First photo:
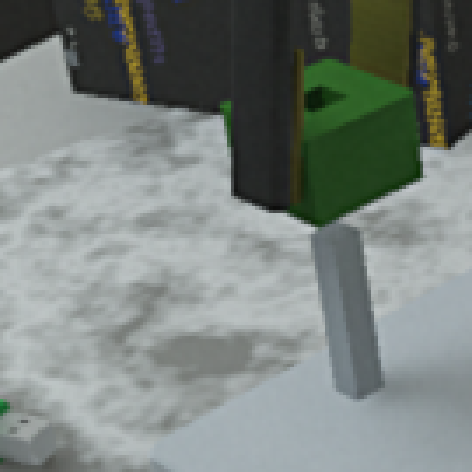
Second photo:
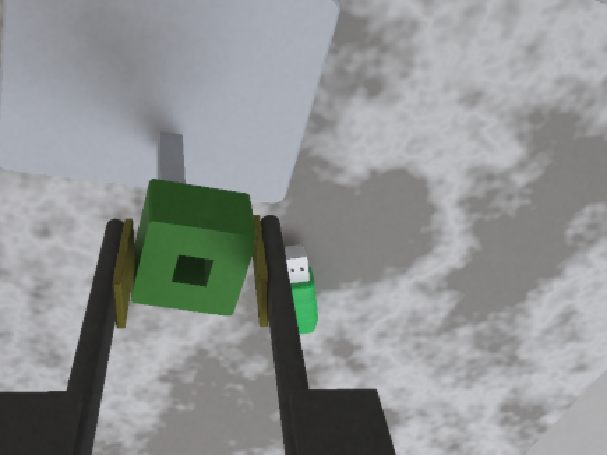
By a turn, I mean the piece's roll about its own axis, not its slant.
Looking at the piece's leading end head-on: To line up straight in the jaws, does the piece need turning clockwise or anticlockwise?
Clockwise
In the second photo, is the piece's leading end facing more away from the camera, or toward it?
Away
